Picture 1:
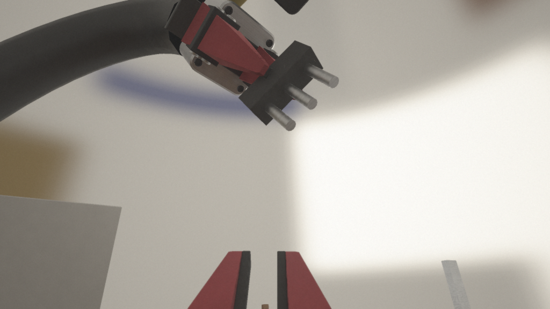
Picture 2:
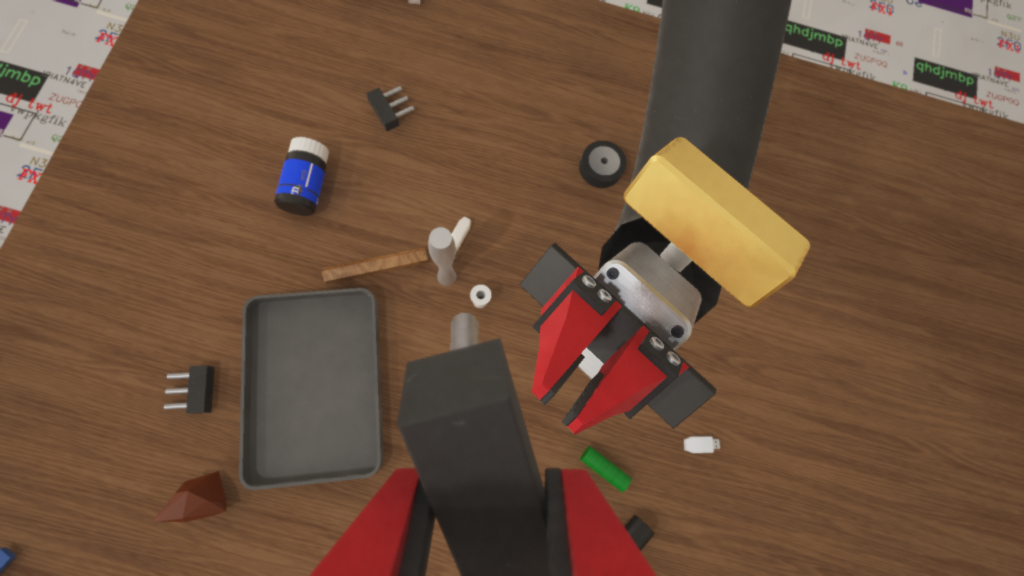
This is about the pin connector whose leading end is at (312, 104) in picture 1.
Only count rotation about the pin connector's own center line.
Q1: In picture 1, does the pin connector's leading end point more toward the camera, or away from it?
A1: toward

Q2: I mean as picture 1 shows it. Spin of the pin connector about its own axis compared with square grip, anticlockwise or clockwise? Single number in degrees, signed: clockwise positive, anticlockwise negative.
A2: 13.8

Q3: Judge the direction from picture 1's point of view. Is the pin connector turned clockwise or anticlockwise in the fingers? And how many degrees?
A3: clockwise, 13.8 degrees
